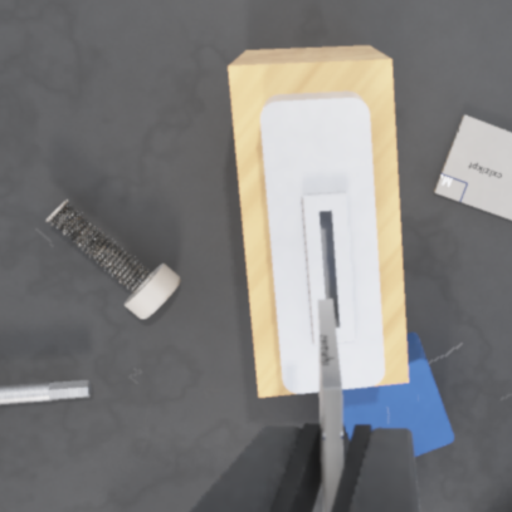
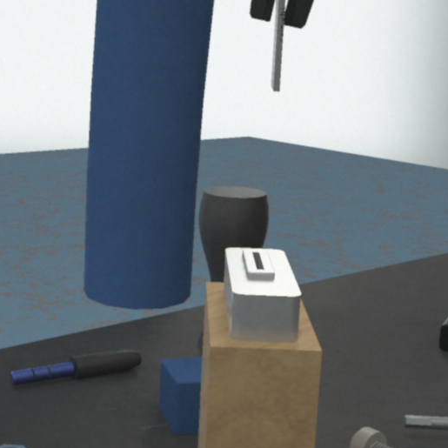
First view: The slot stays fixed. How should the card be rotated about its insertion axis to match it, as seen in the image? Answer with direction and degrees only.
counterclockwise 3 degrees
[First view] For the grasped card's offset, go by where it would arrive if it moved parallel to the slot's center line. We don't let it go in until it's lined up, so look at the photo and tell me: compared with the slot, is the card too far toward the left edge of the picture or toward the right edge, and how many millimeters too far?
Toward the left edge, 2 mm
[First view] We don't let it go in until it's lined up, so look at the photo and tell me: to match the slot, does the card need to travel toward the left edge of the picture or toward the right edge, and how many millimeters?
Toward the right edge, 2 mm
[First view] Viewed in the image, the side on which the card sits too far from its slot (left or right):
Left
